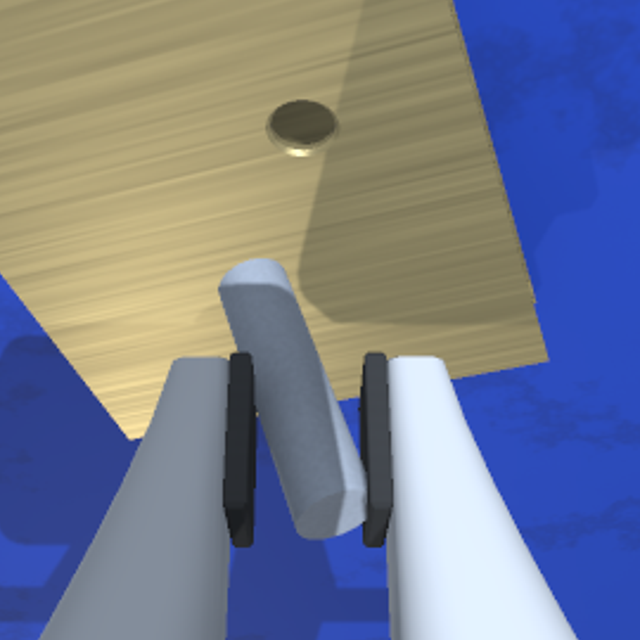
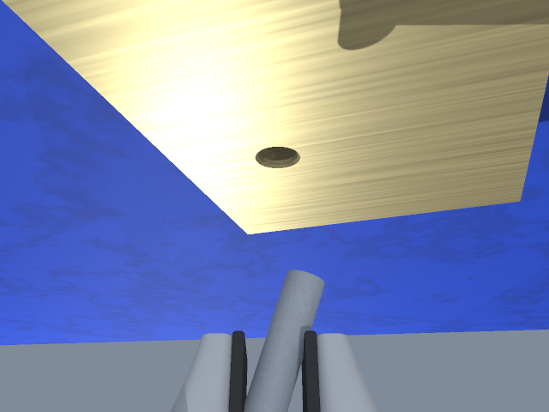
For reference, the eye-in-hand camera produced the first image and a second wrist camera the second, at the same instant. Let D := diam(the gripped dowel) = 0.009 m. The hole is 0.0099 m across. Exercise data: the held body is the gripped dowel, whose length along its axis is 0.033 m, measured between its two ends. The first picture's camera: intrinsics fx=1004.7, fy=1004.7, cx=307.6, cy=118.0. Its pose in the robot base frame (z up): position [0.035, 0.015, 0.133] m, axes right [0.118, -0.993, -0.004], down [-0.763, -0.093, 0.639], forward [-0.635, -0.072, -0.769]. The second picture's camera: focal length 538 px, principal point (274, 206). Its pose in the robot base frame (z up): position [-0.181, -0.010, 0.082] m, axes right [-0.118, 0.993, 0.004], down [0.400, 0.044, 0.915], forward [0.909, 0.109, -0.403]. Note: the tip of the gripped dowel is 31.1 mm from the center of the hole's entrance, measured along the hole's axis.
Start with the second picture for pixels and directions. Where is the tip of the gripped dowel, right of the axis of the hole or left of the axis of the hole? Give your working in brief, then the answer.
Tip at (305, 278), hole at (277, 157)
Gap along the axis ≈ 31.1 mm
Pushed straight in, it lands at (302, 158)
Its miss has a component of 24.7 px right
Scale that way ≈ 3.97 px/mm
Offset = 24.7 / 3.97 = 6.2 mm
=> Right
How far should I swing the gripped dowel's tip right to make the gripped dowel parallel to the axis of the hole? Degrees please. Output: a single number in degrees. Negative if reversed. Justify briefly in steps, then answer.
Tip at (305, 278)
20 mm back along its center line: (279, 364)
If it were straight, that would be at (308, 368)
The difference has a component of 29.0 px left
At about 4.67 px/mm, that's 29.0 / 4.67 = 6.2 mm
Its tail end leans asin(6.2 / 20) = 18° that way, so its tip points right
=> -18
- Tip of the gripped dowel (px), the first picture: (252, 283)
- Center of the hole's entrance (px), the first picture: (302, 128)
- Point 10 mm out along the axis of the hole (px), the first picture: (302, 173)
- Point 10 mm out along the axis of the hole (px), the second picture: (278, 193)
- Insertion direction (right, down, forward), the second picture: [0.00, -0.92, 0.40]
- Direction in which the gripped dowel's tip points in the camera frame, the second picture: [0.31, -0.87, 0.39]
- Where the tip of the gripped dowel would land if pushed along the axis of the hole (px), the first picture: (261, 127)
